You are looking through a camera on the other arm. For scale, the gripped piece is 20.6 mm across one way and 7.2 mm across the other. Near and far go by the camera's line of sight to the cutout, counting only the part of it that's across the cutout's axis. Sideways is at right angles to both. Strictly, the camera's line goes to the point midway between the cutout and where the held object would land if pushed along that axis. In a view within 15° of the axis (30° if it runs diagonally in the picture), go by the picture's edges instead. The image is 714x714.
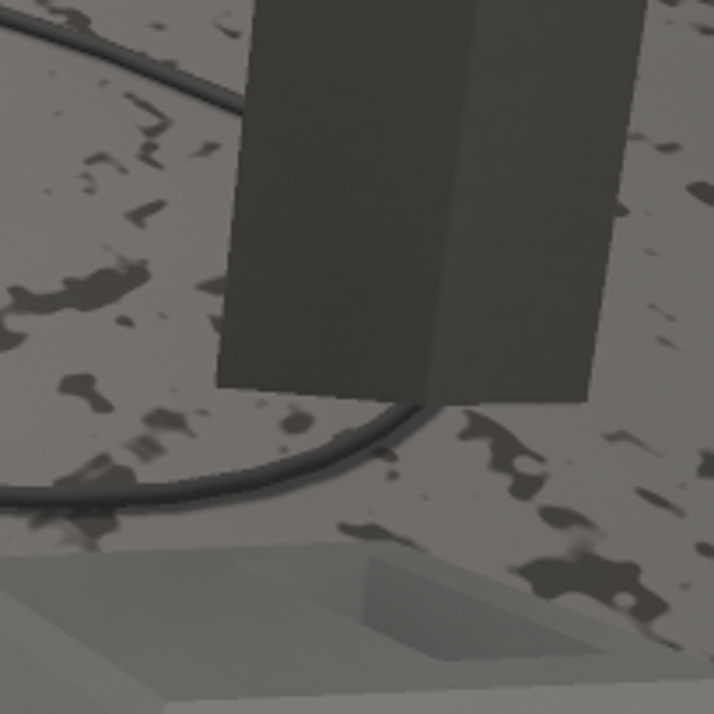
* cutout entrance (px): [400, 602]
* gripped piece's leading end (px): [381, 394]
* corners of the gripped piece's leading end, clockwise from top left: [211, 387], [345, 384], [592, 403], [426, 405]
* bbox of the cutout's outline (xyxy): [228, 554, 613, 661]
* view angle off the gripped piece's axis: 87.4°
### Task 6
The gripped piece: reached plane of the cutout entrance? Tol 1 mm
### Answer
no
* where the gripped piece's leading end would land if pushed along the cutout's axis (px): [354, 586]
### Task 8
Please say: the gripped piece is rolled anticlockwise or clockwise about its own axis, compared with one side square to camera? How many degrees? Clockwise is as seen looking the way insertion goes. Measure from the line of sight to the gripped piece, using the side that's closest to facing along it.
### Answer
28.6° anticlockwise
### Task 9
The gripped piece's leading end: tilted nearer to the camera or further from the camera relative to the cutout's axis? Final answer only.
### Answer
nearer
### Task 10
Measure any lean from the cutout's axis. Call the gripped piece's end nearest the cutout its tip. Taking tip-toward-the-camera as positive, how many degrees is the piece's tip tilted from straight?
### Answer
5.1 degrees
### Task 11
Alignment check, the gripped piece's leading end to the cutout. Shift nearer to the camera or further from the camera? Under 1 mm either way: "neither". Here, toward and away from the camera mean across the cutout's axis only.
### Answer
nearer
